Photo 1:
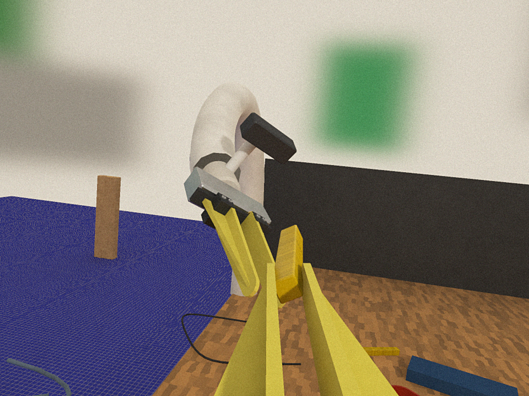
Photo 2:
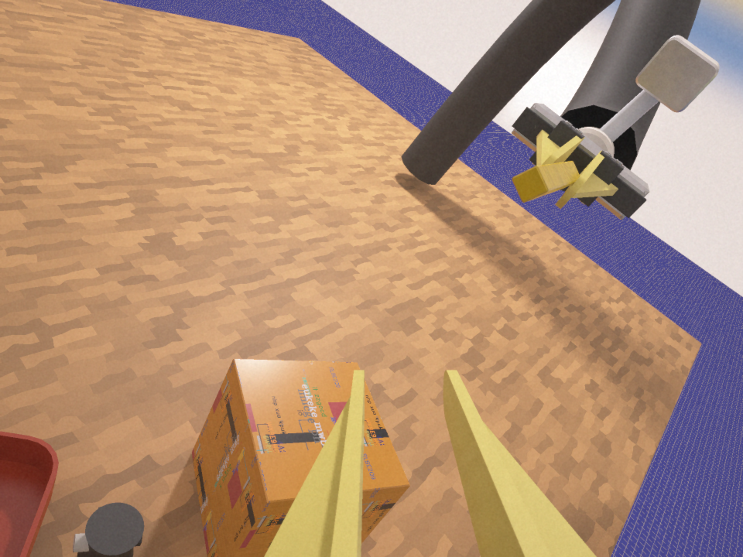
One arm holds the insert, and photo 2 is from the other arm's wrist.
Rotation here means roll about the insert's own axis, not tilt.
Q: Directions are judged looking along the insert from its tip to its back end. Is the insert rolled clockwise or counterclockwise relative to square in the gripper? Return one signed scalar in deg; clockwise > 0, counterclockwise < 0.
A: 24.7
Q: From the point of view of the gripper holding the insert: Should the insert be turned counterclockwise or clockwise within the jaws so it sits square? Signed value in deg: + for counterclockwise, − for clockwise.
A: -24.7
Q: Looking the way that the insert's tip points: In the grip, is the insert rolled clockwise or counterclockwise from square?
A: Counterclockwise
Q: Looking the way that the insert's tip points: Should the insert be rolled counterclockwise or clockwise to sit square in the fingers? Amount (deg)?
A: 24.7 deg clockwise
